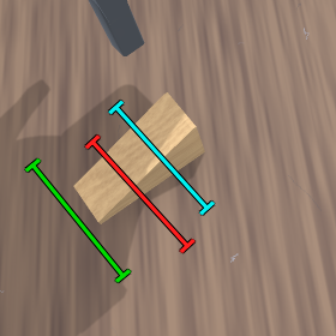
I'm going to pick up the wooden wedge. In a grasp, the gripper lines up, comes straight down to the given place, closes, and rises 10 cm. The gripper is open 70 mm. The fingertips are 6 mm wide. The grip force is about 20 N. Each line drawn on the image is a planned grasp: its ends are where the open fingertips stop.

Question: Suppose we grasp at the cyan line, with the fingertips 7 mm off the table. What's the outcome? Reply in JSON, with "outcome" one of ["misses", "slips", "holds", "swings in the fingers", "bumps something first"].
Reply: {"outcome": "holds"}
